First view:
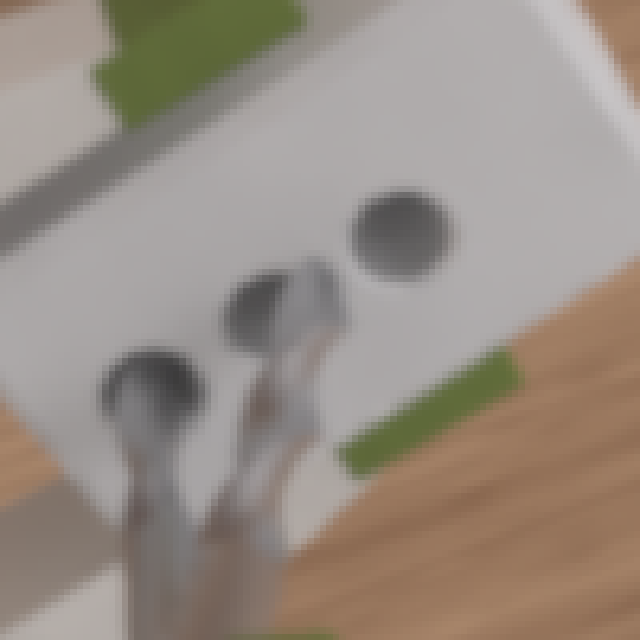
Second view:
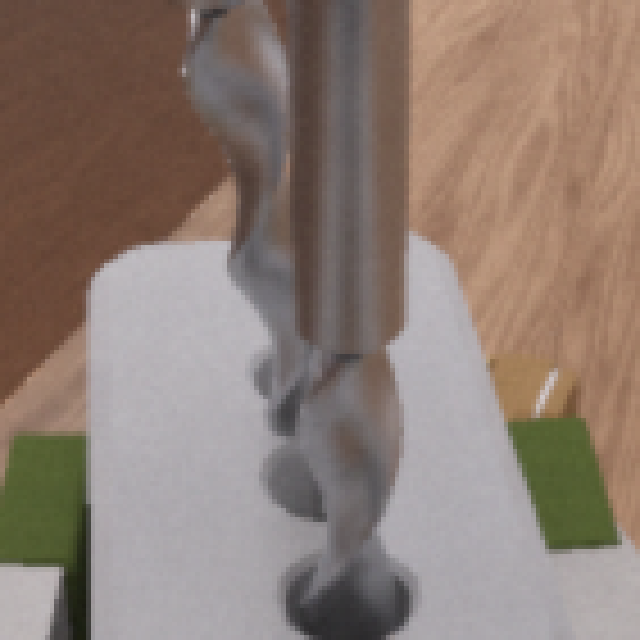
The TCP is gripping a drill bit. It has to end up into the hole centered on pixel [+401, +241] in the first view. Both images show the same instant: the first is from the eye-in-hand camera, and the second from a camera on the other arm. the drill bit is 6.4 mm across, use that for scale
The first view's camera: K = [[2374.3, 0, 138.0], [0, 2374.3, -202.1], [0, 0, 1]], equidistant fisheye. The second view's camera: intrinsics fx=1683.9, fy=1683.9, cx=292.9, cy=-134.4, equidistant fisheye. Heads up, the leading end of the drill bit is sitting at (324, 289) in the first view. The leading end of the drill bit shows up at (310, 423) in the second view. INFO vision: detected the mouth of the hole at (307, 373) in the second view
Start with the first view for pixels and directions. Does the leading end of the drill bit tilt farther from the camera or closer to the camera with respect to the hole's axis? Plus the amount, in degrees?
4° farther
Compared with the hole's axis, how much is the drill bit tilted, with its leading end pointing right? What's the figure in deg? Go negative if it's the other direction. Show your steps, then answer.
Leading end at (324, 289)
30 mm back along its center line: (261, 492)
If it were straight, that would be at (370, 497)
The difference has a component of 103.6 px left
At about 14.77 px/mm, that's 103.6 / 14.77 = 7.0 mm
Its rear end leans asin(7.0 / 30) = 13° that way, so its leading end points right
Answer: 13
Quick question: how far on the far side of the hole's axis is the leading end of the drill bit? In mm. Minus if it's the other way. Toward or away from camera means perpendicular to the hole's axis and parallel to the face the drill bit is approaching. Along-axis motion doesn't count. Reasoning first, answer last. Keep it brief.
The first view: leading end at (324, 289), hole at (401, 241)
The second view: leading end at (310, 423), hole at (307, 373)
Let g be the gap along the axis, d the offset away from the first view's camera, and s the offset to the right in the first view
s ≈ -6.8 mm
In the first view it looks 1.9 mm out along the axis: 0.48 g + 0.88 d + 0.03 s = 1.9
In the second view it looks -3.6 mm out along the axis: 0.79 g - 0.15 d + 0.6 s = -3.6
Solving: g = 1.0 mm, d = 1.9 mm
Answer: 1.9
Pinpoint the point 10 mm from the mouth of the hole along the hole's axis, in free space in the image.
(419, 302)
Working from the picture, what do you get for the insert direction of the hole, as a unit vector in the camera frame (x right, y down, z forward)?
[-0.03, -0.29, 0.96]
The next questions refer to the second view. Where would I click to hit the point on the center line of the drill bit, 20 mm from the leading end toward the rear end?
(268, 232)
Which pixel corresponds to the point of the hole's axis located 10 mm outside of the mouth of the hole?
(306, 265)
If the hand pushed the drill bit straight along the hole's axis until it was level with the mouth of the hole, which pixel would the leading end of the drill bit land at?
(310, 433)
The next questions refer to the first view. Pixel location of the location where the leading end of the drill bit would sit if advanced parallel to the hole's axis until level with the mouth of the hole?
(322, 283)
